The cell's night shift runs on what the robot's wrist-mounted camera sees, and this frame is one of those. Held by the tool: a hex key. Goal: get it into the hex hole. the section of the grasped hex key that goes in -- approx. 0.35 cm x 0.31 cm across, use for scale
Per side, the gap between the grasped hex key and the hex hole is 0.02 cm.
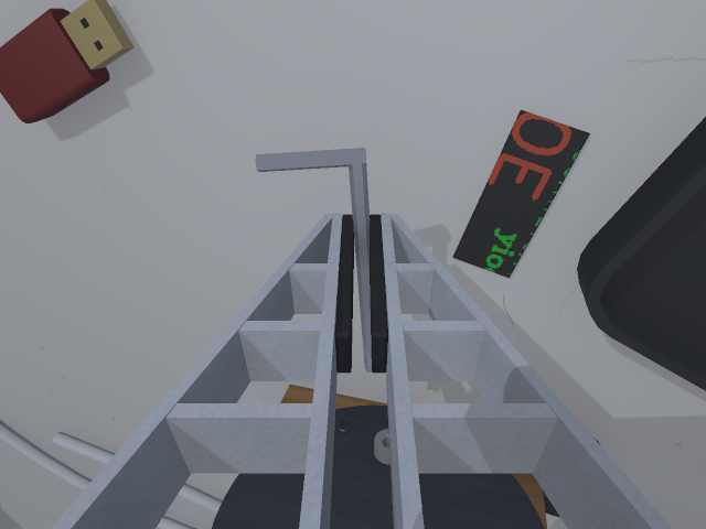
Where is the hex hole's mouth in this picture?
[389, 441]
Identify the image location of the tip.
[371, 368]
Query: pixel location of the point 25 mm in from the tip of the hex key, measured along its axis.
[366, 287]
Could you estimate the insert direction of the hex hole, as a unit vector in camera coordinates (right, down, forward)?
[-0.03, 0.87, 0.50]
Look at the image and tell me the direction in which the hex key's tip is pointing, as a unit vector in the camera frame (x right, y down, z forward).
[0.06, 0.86, 0.50]
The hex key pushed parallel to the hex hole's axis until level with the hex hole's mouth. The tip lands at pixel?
[367, 438]
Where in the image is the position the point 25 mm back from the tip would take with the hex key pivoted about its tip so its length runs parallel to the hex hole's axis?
[376, 286]
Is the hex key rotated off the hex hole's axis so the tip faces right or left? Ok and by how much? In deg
5° right
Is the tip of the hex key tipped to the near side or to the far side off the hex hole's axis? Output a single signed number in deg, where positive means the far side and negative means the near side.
1
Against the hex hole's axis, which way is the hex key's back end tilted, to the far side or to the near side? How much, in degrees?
1° to the near side
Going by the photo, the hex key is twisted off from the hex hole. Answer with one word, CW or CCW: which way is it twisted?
CCW
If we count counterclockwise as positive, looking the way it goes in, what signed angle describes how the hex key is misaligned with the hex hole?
13°
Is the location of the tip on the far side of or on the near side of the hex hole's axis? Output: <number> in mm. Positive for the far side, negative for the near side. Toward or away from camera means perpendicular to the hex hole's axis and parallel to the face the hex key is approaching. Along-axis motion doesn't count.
0.4
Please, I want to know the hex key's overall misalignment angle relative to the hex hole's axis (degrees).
5
